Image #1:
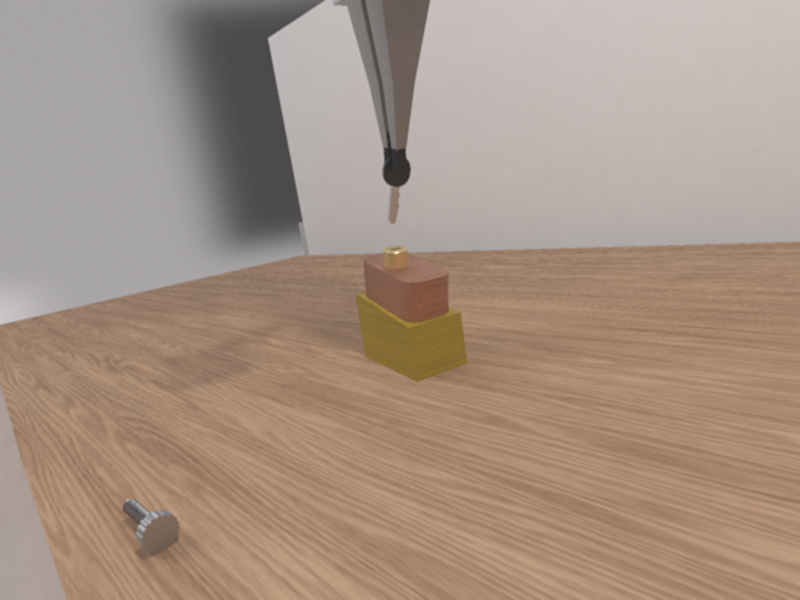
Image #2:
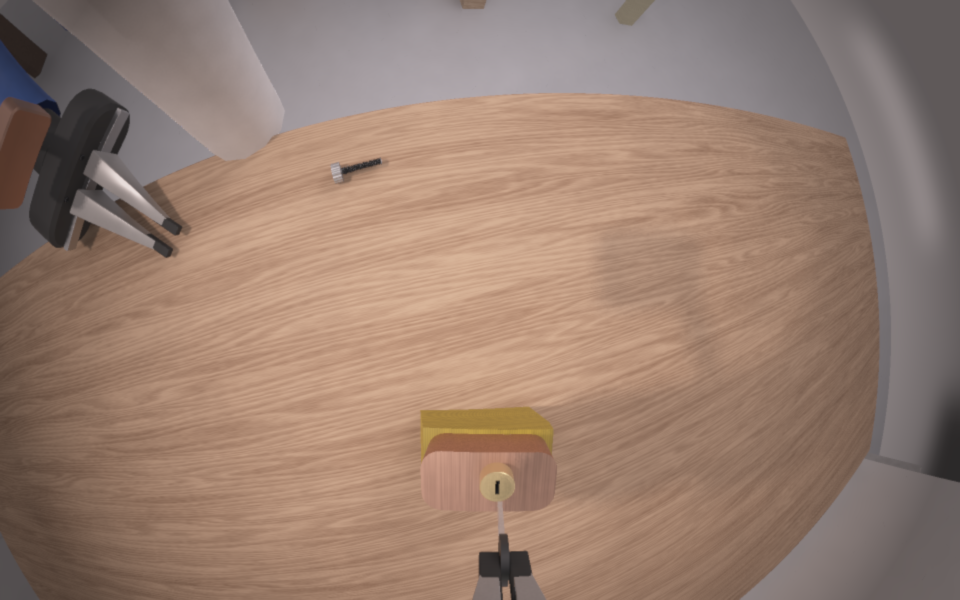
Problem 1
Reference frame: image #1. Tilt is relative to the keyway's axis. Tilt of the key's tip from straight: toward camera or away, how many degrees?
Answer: Toward, 4°
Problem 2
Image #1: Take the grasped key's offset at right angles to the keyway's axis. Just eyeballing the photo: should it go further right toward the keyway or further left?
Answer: It should go further right.
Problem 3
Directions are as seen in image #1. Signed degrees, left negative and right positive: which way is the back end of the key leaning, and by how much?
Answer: +7°
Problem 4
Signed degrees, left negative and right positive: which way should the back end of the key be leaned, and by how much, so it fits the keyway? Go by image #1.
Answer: -7°
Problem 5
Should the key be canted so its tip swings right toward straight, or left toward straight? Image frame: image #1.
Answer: Right
